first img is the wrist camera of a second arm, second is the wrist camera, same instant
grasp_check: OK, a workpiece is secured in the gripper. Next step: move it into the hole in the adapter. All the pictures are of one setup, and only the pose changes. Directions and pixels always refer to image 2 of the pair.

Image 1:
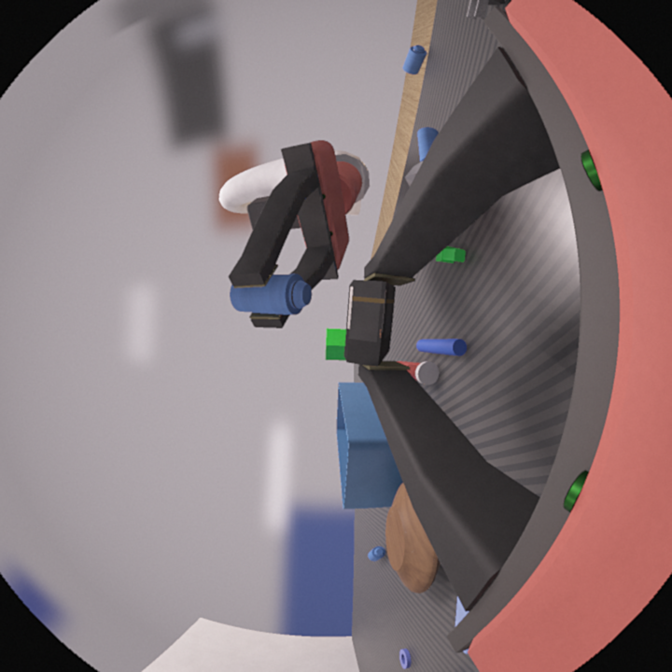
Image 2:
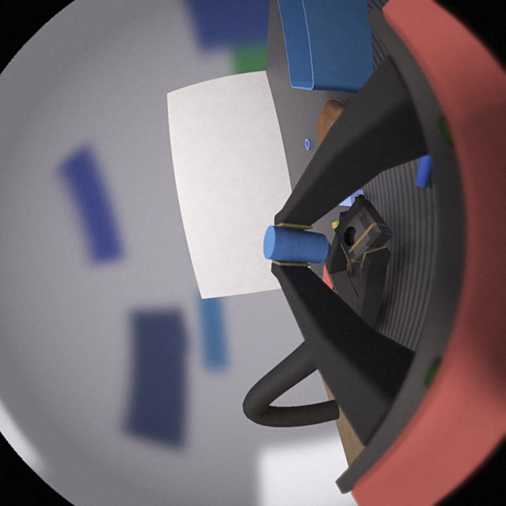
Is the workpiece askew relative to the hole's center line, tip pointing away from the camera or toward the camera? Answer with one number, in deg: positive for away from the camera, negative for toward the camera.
0

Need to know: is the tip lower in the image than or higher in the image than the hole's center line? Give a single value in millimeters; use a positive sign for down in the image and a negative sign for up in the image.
11
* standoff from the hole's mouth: 22 mm

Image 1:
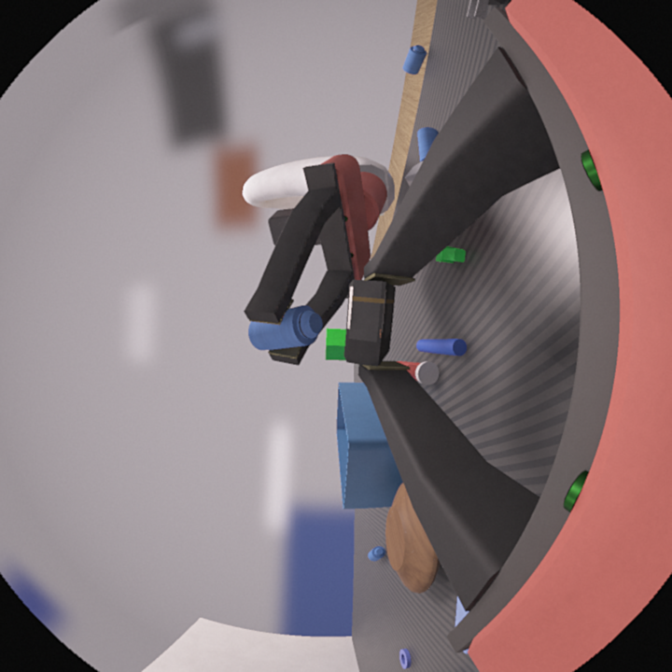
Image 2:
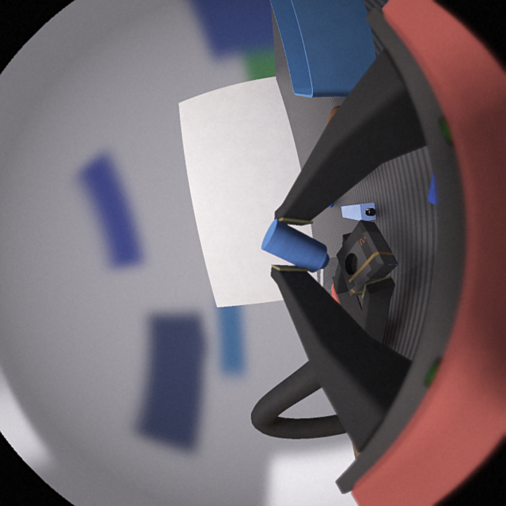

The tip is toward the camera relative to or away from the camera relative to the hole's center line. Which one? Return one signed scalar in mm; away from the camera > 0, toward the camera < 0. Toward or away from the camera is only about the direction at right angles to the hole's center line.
7

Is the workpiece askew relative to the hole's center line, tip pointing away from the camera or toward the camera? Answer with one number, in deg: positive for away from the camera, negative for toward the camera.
2

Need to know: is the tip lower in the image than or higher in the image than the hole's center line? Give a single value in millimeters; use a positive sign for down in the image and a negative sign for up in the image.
-1
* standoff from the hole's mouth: 17 mm

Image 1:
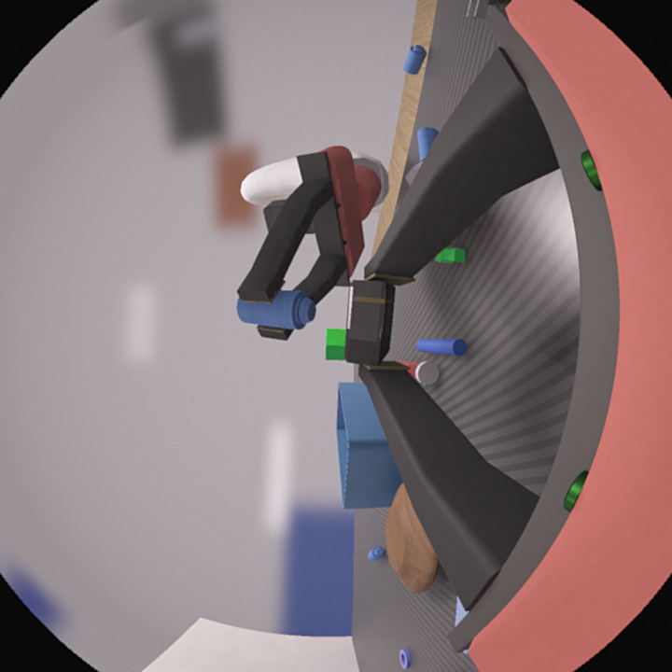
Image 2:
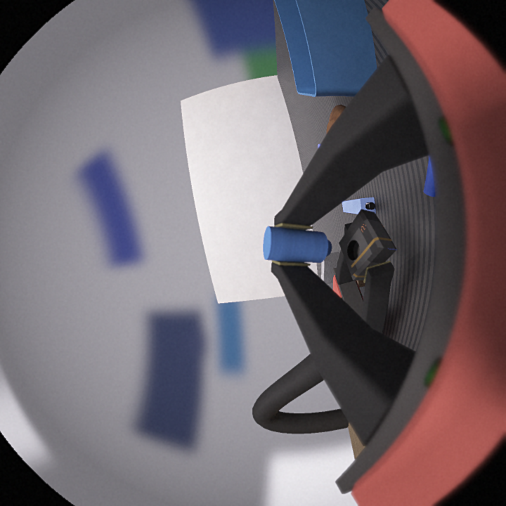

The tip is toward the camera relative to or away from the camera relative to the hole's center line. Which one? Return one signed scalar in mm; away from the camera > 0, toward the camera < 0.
0

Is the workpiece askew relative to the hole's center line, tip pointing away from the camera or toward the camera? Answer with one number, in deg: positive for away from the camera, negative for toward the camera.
0

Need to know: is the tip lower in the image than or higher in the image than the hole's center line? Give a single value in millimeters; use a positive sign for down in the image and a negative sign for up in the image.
0
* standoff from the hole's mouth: 22 mm

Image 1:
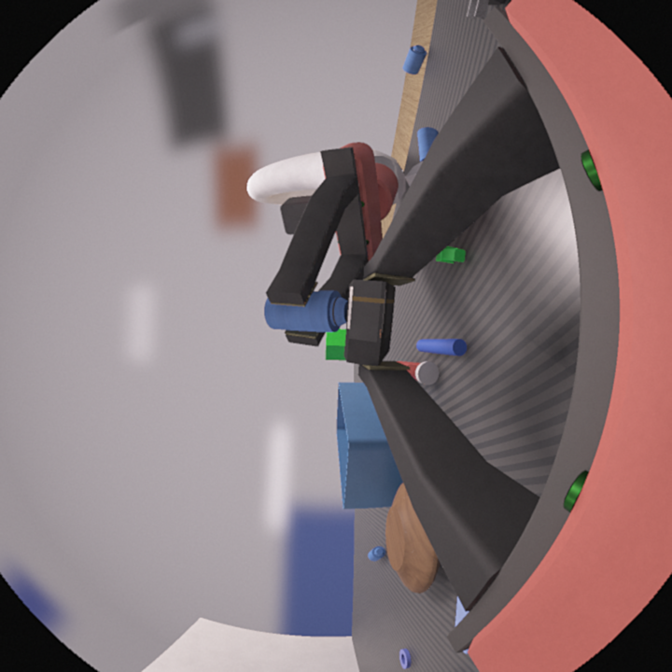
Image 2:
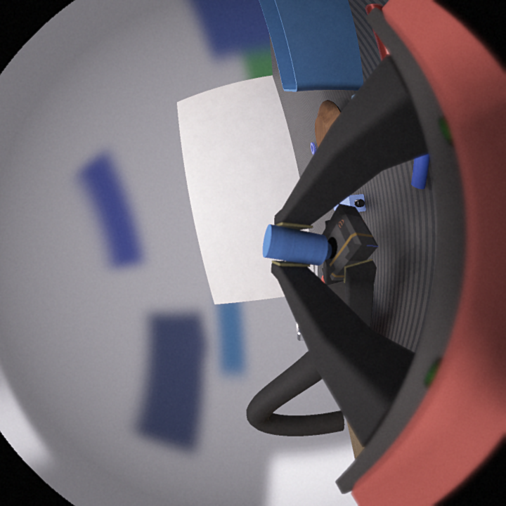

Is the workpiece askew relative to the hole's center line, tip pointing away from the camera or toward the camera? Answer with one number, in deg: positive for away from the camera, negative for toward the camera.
0

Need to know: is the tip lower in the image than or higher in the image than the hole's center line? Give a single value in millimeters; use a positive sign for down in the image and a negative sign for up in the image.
3
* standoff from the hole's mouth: 3 mm
